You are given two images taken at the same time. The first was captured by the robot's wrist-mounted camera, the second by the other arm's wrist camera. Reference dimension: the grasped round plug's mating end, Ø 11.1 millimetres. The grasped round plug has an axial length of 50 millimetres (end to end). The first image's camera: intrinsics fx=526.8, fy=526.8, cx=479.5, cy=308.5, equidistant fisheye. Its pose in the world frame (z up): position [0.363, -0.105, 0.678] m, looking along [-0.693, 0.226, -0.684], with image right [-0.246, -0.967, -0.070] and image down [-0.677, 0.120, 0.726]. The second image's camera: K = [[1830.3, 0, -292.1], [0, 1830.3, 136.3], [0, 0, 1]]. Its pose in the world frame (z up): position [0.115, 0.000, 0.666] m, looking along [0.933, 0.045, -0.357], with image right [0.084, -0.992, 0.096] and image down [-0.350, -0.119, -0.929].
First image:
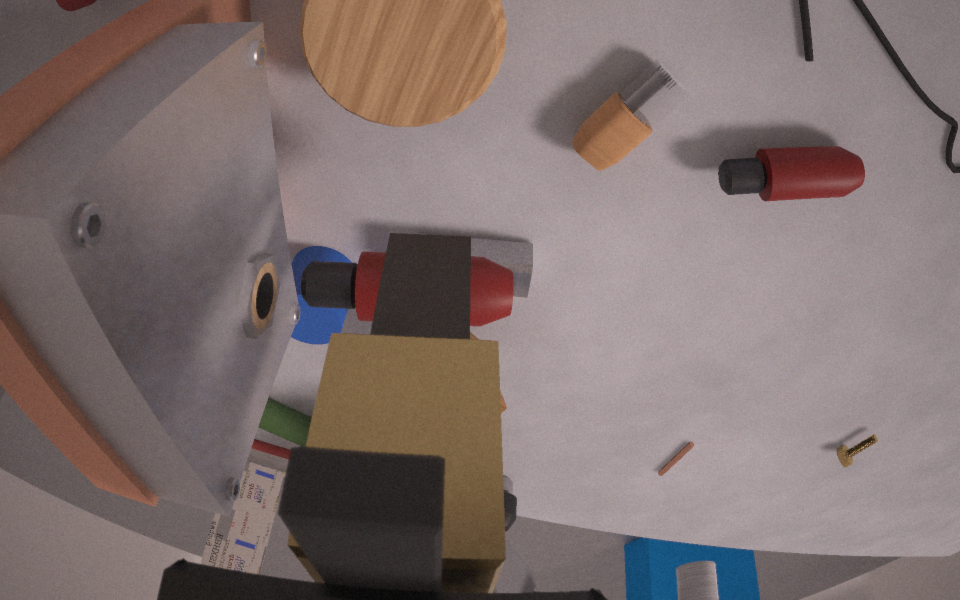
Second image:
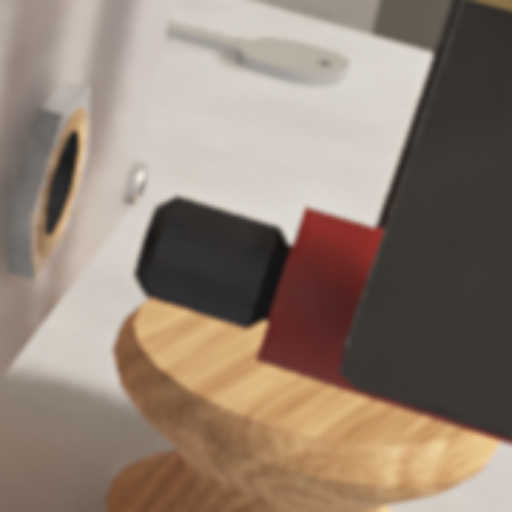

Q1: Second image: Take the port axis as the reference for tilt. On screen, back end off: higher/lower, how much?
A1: Lower, 3°

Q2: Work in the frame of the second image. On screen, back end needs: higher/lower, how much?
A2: Higher, 3°

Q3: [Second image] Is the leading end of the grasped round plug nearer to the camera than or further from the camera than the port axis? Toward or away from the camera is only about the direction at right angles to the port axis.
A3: Further

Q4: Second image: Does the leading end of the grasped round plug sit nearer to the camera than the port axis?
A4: No

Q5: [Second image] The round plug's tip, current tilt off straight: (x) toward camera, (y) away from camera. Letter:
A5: x

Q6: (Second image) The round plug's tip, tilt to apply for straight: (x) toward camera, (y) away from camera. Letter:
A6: y
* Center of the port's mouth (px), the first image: x=264, y=296
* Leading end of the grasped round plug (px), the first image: x=305, y=283
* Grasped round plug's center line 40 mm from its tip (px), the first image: x=470, y=291
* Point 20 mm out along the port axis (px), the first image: x=343, y=307
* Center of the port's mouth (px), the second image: x=62, y=182
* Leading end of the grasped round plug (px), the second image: x=145, y=241
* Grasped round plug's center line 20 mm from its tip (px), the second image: x=339, y=302
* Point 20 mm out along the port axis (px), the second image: x=254, y=232
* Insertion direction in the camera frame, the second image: [-0.89, -0.24, 0.38]
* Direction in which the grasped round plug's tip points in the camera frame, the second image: [-0.91, -0.29, 0.31]
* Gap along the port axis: 9.3 mm
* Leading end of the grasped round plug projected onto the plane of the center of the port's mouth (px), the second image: x=58, y=218
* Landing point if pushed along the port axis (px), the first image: x=270, y=279

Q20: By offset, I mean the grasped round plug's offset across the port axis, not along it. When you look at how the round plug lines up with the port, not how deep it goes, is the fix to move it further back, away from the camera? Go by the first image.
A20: No

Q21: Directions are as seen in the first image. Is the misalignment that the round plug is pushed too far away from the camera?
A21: Yes
